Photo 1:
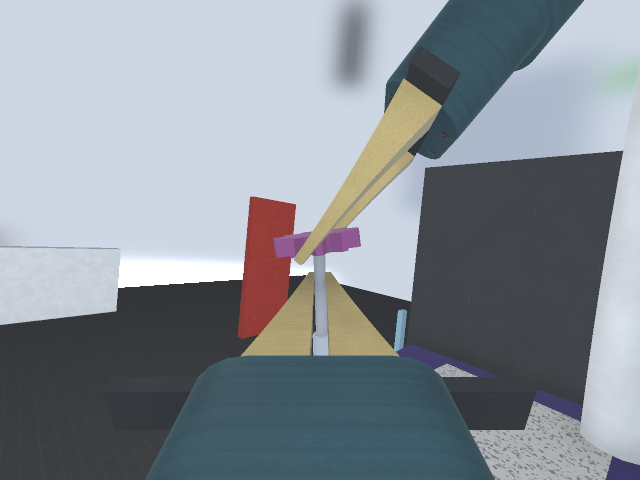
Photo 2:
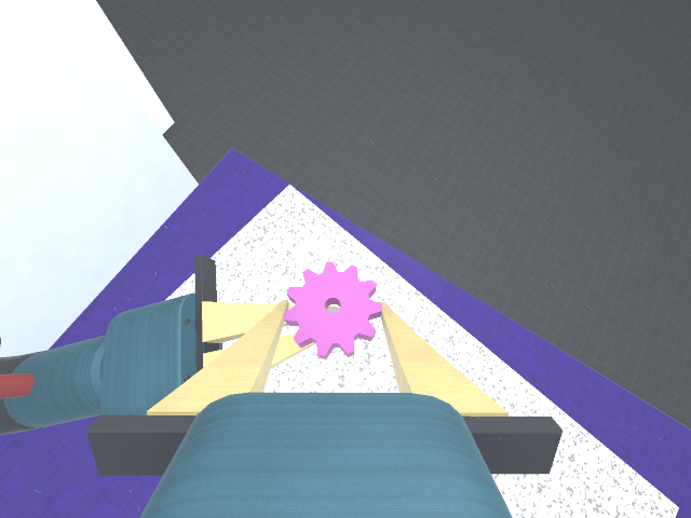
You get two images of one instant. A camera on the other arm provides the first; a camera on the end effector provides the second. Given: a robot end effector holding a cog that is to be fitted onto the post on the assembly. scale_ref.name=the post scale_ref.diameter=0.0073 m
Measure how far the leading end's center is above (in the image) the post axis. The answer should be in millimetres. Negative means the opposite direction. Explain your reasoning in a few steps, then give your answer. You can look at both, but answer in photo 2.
Leading end at [333, 311], post at [334, 313]
Gap along the axis ≈ 3.0 mm
Pushed straight on, it lands at [333, 312]
Its miss has a component of 0.9 px up in the image
Scale that way ≈ 1.71 px/mm
Offset = 0.9 / 1.71 = 0.5 mm
=> 0.5
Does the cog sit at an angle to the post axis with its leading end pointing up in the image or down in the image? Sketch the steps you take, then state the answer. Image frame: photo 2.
Leading end at [333, 311]
10 mm back along its center line: [332, 305]
If it were straight, that would be at [333, 306]
The difference has a component of 1.6 px up in the image
At about 1.81 px/mm, that's 1.6 / 1.81 = 0.9 mm
Its rear end leans asin(0.9 / 10) = 5° that way, so its leading end points down in the image
=> Down
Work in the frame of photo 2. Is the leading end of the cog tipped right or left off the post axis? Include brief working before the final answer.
Leading end at [333, 311]
10 mm back along its center line: [332, 305]
If it were straight, that would be at [333, 306]
The difference has a component of 1.2 px left
At about 1.85 px/mm, that's 1.2 / 1.85 = 0.6 mm
Its rear end leans asin(0.6 / 10) = 3° that way, so its leading end points right
=> Right
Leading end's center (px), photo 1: [318, 249]
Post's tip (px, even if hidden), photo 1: [319, 254]
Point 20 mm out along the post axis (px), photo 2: [334, 304]
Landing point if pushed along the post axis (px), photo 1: [318, 254]
